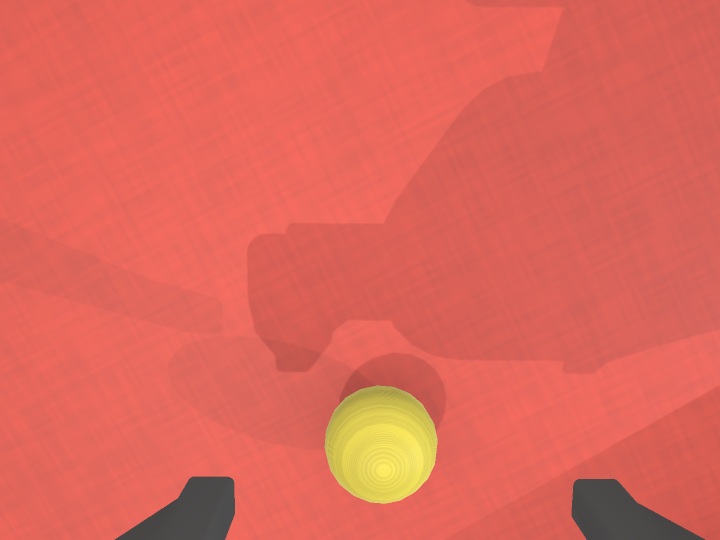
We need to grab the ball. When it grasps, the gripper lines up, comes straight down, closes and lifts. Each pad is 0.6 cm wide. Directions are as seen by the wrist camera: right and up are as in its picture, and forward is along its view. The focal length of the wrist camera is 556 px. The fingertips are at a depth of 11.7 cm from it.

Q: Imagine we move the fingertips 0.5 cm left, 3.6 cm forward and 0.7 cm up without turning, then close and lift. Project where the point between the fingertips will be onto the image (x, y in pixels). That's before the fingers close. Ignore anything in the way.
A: (373, 419)

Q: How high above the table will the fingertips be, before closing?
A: 1.3 cm

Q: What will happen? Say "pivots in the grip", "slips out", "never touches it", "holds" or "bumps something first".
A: holds
